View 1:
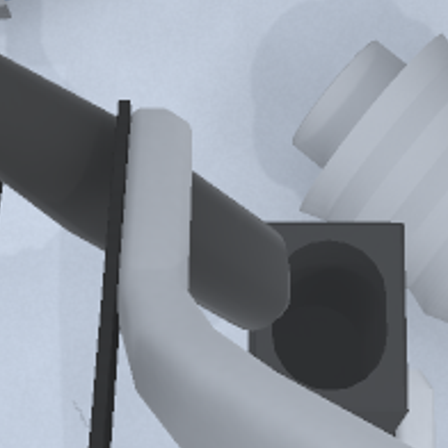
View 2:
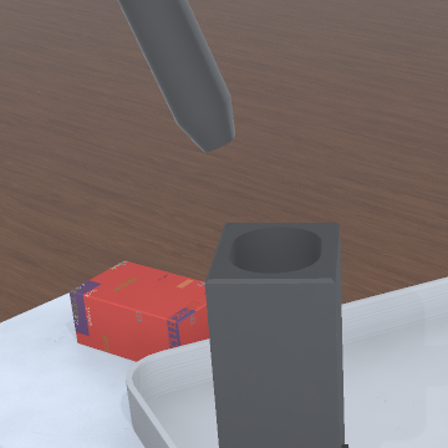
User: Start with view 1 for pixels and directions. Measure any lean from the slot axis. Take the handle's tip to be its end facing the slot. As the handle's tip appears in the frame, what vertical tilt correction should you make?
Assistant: Tip tilted up
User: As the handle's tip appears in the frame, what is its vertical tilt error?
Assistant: Tip tilted down
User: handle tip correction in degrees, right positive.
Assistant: -22
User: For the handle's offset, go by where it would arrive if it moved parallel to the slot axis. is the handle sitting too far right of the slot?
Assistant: no
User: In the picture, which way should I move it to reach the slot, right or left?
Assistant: right
